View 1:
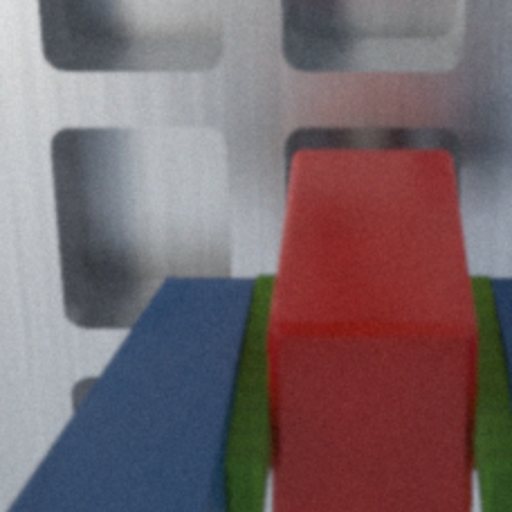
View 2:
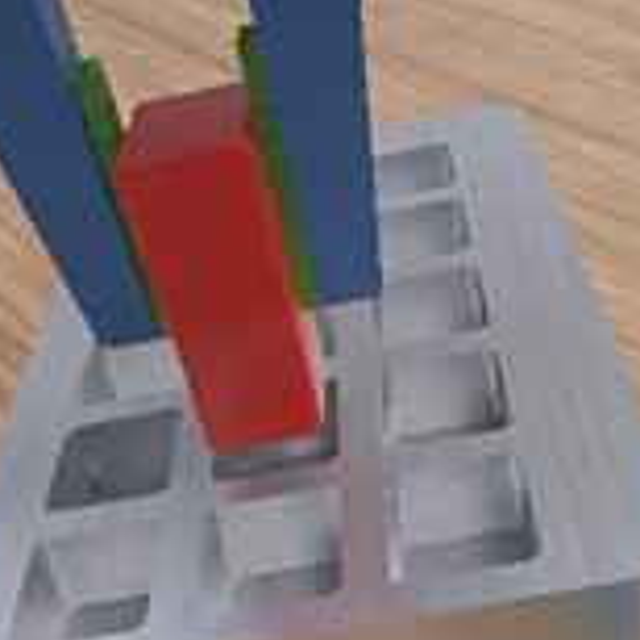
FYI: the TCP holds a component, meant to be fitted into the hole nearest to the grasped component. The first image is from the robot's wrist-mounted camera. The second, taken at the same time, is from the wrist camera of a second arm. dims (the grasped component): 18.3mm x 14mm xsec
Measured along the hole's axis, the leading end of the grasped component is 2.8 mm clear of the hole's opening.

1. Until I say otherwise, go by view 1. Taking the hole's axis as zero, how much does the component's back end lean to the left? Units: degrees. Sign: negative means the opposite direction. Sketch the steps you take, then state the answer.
Tip at (372, 242)
30 mm back along its center line: (372, 419)
If it were straight, that would be at (374, 421)
The difference has a component of 1.4 px to the left
At about 14.25 px/mm, that's 1.4 / 14.25 = 0.1 mm
Its back end leans asin(0.1 / 30) = 0° that way
So: 0
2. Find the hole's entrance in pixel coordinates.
(372, 230)
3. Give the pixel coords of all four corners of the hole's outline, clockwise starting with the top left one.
(283, 127), (461, 127), (456, 328), (288, 328)
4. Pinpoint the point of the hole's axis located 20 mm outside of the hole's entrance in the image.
(373, 335)
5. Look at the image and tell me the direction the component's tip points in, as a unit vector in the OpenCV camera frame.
[0.00, -0.36, 0.93]
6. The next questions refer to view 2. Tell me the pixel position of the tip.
(270, 408)
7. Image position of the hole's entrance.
(276, 427)
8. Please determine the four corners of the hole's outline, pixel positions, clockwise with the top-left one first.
(219, 398), (337, 376), (339, 460), (209, 484)
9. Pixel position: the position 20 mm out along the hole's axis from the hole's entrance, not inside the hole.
(230, 272)
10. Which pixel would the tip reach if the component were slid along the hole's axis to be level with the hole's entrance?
(276, 428)
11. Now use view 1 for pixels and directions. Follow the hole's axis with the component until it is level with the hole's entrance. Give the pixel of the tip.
(372, 229)
